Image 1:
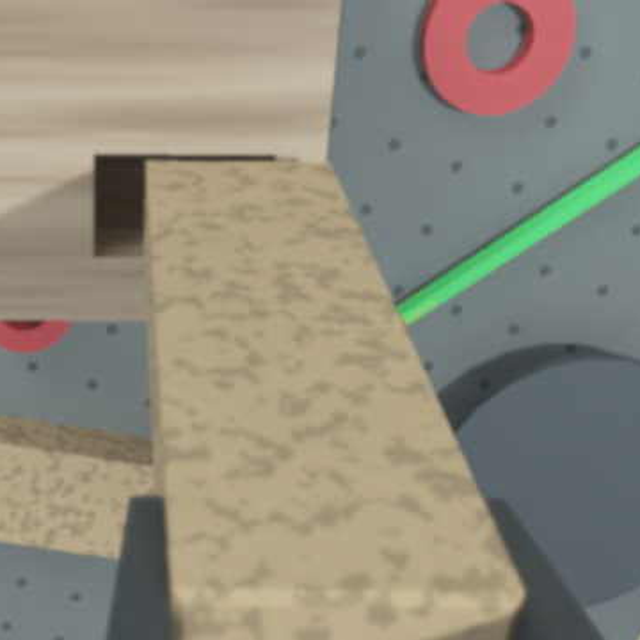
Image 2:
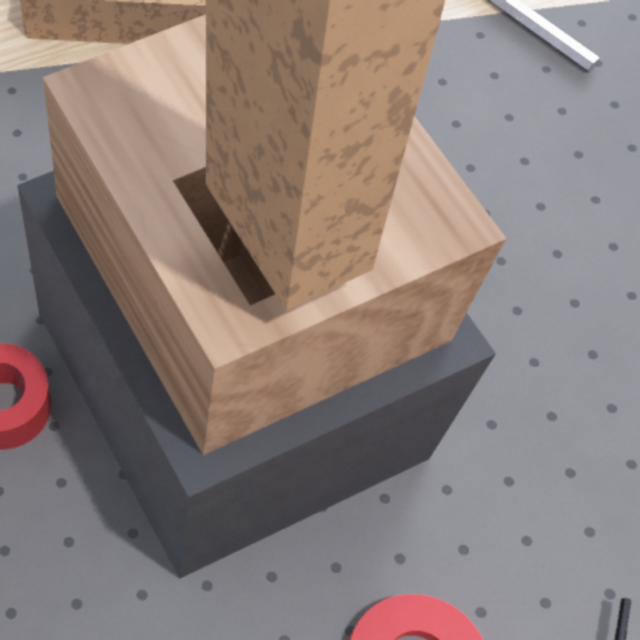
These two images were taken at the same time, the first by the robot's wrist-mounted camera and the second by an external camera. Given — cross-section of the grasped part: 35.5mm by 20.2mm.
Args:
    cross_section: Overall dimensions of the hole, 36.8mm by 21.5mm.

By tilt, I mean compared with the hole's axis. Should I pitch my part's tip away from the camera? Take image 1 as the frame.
Yes.
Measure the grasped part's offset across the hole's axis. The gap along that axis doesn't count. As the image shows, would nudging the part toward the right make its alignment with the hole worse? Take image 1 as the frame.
Yes
